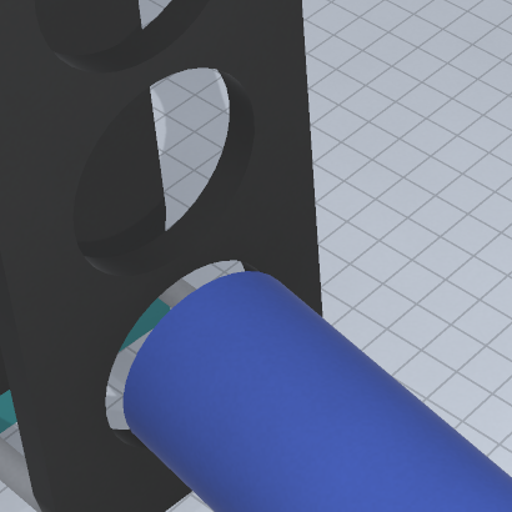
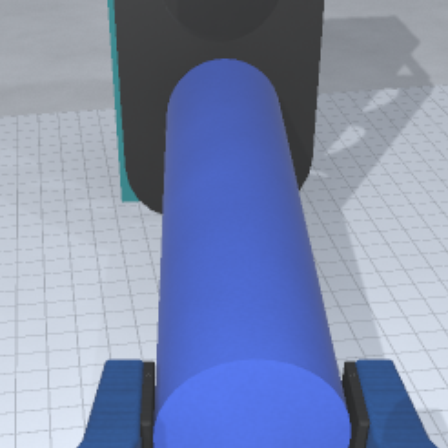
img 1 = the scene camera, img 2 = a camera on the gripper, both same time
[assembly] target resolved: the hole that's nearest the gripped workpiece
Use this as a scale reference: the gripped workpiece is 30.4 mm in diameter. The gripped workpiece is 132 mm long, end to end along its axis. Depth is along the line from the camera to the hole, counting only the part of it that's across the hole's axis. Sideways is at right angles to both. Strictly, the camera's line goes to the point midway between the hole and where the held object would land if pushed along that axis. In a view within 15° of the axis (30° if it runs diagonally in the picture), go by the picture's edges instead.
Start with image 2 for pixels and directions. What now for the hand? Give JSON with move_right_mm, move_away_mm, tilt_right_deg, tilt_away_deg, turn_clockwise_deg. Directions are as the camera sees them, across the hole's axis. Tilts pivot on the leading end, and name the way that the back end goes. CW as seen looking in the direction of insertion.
{"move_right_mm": -0.7, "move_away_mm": 1.9, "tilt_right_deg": 5, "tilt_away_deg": 1, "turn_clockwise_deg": 0}
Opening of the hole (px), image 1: (190, 355)
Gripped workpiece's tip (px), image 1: (209, 359)
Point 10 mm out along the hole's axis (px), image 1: (236, 389)
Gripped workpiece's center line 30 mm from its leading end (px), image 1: (340, 477)
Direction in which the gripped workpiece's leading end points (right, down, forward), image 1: [-0.69, -0.50, 0.53]
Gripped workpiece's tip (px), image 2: (223, 117)
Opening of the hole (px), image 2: (221, 119)
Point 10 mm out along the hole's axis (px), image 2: (225, 133)
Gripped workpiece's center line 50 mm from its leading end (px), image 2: (230, 201)
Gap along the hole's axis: 4.3 mm
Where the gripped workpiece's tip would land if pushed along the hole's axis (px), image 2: (221, 111)
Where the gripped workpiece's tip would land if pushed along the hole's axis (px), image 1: (190, 345)
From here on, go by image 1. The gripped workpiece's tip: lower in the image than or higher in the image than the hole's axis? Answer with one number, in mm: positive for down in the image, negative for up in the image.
-1.1
